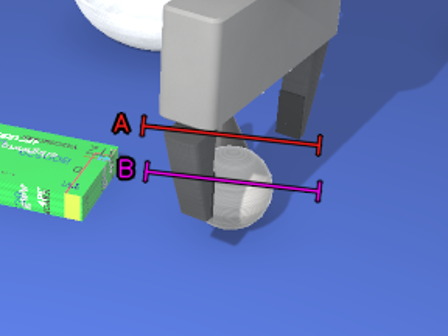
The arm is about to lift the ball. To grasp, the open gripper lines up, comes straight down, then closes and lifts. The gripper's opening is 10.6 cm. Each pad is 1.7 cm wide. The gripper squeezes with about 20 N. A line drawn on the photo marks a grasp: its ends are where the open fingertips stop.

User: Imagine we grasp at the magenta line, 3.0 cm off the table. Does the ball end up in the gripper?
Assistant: Yes.
